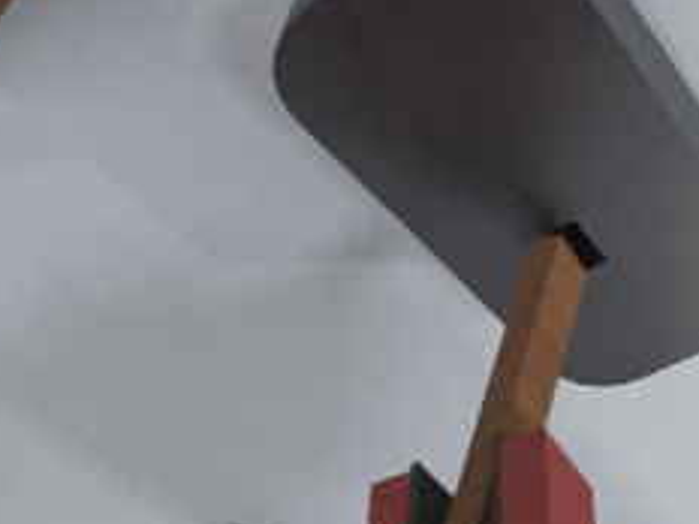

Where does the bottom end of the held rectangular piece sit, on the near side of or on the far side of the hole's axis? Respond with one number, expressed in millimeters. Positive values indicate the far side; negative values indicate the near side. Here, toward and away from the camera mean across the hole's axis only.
-0.8
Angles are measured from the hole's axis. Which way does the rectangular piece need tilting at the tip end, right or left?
Left
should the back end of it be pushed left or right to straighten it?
right
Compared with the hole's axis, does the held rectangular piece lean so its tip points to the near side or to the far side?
near side
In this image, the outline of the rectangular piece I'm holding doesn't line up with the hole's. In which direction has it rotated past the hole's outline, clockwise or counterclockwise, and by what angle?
Clockwise, 7°.
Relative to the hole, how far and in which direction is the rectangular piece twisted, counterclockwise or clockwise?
It's twisted 7° clockwise.
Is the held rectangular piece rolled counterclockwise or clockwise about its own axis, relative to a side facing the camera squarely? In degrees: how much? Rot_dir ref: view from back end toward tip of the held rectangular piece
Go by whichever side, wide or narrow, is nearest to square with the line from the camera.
35° counterclockwise
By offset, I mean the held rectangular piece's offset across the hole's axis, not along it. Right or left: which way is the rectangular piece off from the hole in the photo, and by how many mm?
Left, 2.1 mm
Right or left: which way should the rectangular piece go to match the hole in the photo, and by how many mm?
Right, 2.1 mm
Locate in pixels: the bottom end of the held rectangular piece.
(559, 256)
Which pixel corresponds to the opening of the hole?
(576, 248)
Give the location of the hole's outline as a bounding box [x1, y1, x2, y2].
[544, 221, 606, 274]
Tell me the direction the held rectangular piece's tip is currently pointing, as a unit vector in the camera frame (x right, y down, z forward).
[0.26, -0.89, 0.38]
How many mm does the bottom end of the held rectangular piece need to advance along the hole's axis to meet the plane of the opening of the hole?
2.0 mm
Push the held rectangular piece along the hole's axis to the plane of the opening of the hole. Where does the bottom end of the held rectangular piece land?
(558, 245)
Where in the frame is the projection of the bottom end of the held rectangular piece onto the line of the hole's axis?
(577, 259)
